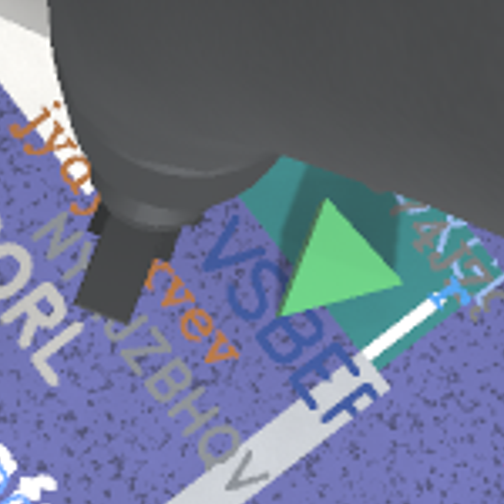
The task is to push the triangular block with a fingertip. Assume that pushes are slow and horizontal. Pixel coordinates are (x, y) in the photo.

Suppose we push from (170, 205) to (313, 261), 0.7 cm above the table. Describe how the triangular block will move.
It slides along with almost no turn.
